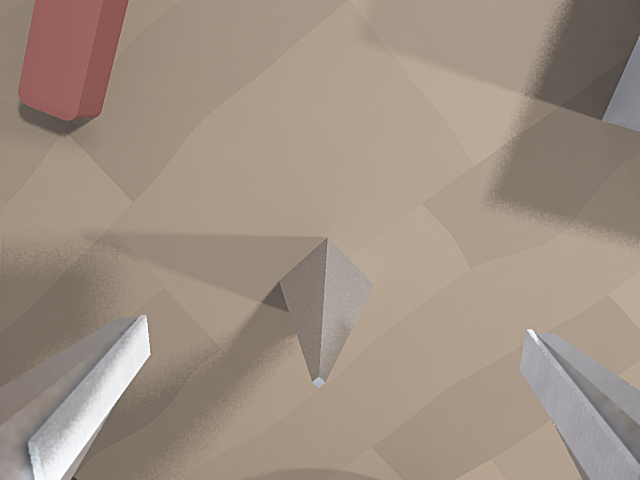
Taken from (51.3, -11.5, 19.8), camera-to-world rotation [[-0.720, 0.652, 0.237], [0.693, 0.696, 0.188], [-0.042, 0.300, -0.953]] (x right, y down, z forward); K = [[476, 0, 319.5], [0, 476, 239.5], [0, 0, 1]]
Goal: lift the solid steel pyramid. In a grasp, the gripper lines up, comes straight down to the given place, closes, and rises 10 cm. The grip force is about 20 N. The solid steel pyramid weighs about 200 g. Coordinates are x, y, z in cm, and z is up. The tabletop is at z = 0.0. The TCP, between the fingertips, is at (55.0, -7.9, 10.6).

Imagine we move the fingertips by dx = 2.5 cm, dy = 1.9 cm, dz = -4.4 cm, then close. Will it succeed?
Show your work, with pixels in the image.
Open fingertips: (196, 354) and (445, 364)
Their height above the table: 6.2 cm
Way in: clear.
The fingers overlap it by 1.5 cm from their tips.
Width at the pads: 1.0 cm
Once gripped, the pads press on it about 15° from head-on.
Weight: about 200 g
Center of mass: (324, 302), 0.0 cm horizontally from the middle of where it's gripped
The pads can hold that.
Answer: Yes
